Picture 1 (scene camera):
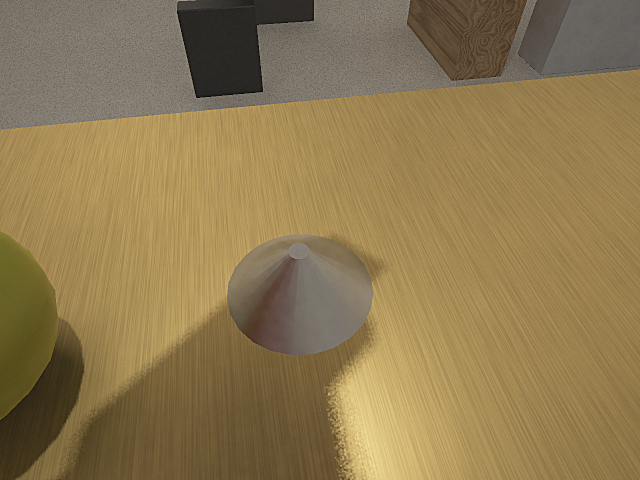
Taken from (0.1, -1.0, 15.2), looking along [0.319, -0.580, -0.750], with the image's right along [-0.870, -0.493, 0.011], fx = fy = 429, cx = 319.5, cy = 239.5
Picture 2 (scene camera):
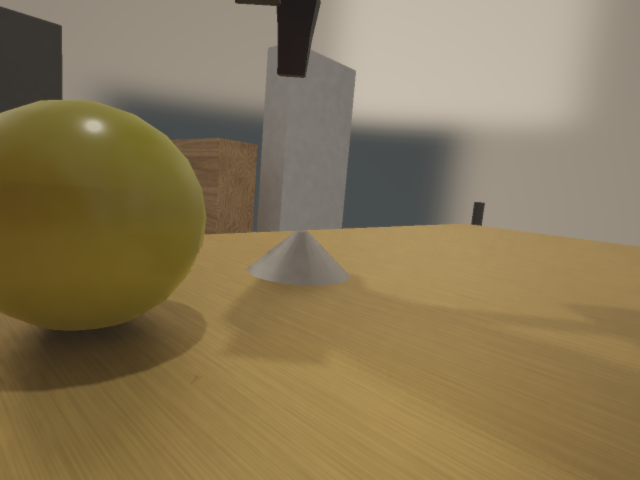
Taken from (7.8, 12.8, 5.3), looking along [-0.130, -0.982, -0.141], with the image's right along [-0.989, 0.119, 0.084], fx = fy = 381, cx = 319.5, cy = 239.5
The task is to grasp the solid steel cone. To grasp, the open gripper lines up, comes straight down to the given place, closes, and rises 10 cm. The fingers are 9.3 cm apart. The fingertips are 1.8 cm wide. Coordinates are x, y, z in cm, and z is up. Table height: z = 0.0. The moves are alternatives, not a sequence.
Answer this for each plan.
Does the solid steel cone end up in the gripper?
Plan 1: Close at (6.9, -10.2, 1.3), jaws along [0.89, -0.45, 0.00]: No
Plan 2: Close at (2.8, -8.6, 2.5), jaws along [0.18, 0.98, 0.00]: No
